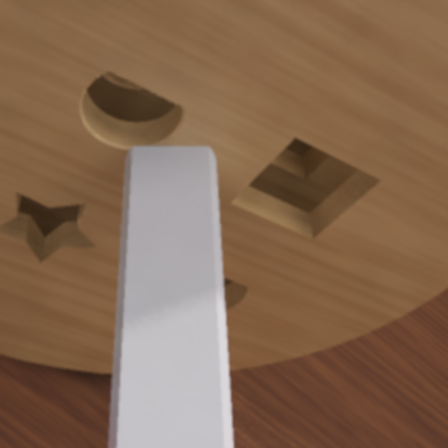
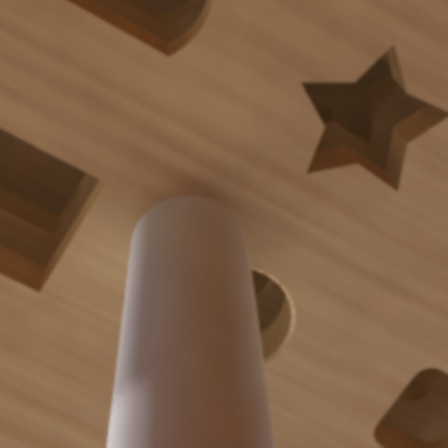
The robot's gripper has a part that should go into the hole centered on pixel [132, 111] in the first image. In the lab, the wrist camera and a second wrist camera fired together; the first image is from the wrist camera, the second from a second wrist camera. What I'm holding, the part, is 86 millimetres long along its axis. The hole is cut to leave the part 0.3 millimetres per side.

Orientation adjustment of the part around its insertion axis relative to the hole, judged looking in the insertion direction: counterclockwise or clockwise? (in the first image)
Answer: clockwise

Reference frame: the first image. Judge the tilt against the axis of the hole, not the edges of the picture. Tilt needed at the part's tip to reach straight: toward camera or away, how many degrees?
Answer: Toward, 2.5°

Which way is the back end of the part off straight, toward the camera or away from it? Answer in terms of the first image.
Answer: Toward the camera, by 2.5°.

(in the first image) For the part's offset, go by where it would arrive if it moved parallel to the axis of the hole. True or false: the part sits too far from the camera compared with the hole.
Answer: True

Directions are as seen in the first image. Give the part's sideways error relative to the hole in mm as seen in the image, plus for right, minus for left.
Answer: +8 mm
